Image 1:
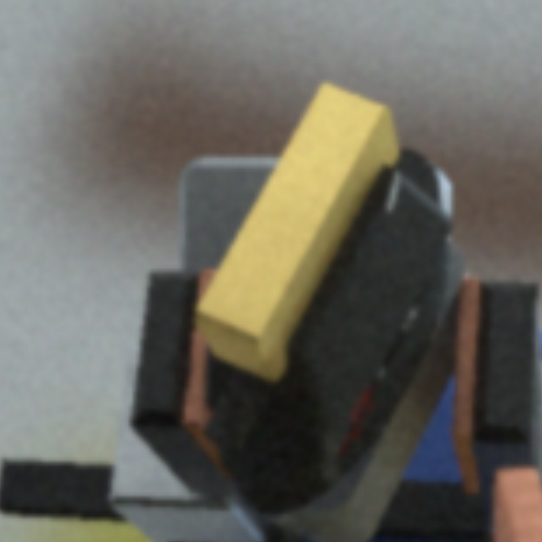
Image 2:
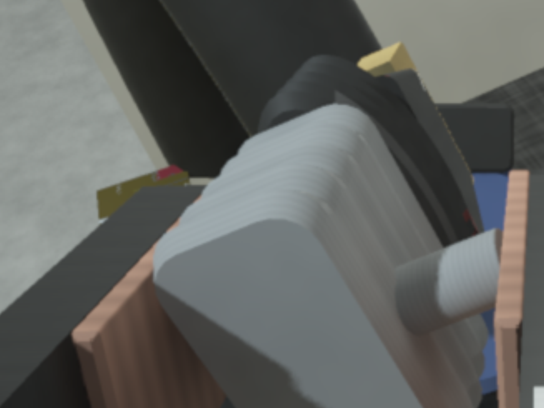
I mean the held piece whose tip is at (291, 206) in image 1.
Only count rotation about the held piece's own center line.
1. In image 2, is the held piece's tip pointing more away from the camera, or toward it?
Away
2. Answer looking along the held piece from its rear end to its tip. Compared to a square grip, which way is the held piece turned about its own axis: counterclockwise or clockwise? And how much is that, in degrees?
Counterclockwise, 22°
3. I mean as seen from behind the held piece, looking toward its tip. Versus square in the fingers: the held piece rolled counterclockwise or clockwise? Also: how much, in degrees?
Counterclockwise, 22°
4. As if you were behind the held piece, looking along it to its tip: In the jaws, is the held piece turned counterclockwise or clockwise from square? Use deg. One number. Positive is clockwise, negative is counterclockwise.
-22
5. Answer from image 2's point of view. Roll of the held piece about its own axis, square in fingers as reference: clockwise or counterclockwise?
Counterclockwise
